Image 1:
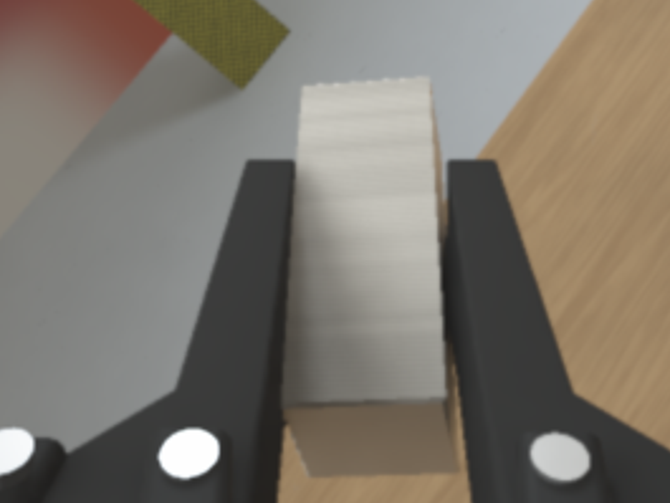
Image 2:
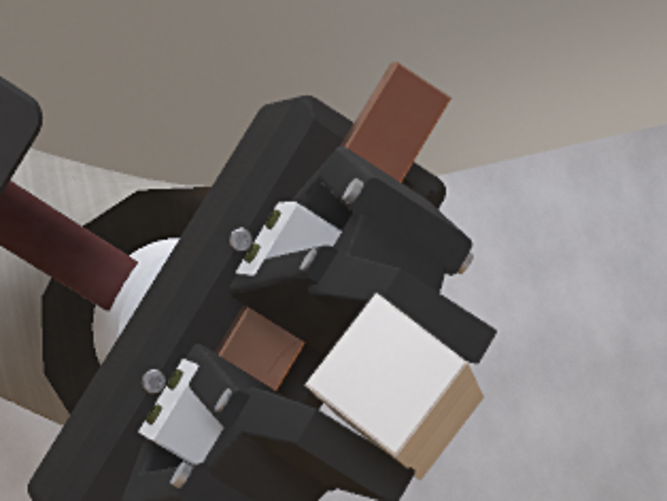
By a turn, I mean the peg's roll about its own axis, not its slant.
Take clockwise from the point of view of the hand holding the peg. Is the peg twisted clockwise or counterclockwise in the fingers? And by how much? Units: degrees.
7 degrees counterclockwise
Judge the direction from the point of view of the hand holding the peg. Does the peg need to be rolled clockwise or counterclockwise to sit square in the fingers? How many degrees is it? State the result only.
7 degrees clockwise
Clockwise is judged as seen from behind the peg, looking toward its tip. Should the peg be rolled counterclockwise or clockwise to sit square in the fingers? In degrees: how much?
7 degrees clockwise
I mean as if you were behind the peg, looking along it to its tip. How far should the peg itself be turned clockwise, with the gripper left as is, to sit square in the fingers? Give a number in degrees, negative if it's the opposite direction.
7
